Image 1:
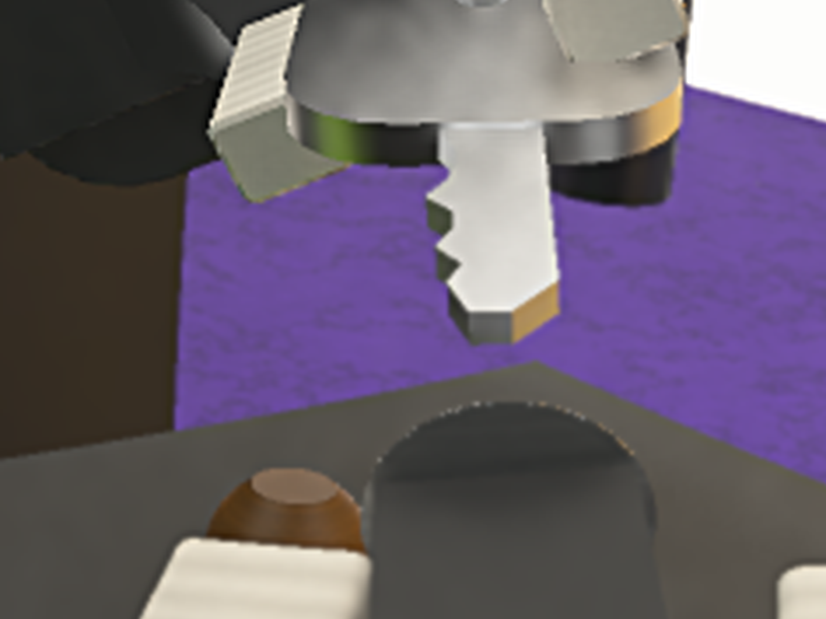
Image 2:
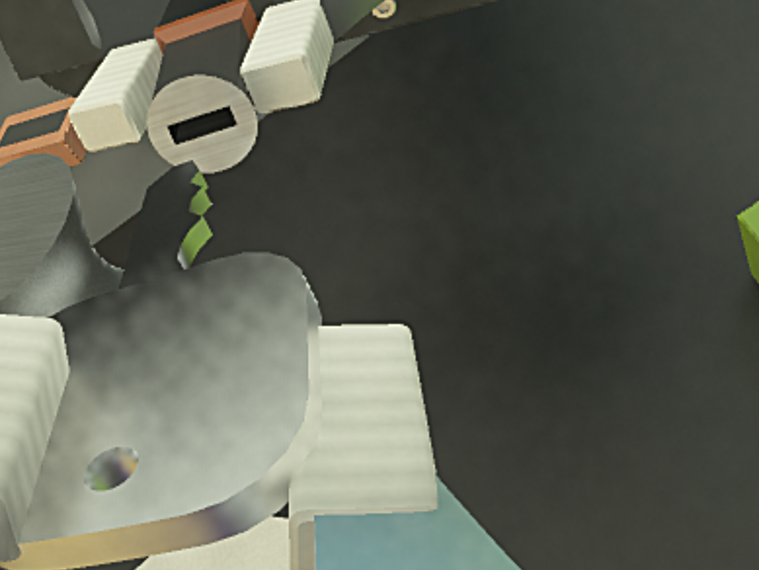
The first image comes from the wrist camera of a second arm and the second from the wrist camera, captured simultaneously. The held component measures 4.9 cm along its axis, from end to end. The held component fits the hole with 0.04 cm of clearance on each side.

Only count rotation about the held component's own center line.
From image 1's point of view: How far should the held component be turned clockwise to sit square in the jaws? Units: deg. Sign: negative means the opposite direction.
-22
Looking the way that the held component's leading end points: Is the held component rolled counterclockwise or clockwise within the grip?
counterclockwise
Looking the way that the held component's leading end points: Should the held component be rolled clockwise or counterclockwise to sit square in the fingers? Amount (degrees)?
22° clockwise
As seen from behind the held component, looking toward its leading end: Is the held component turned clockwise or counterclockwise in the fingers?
counterclockwise
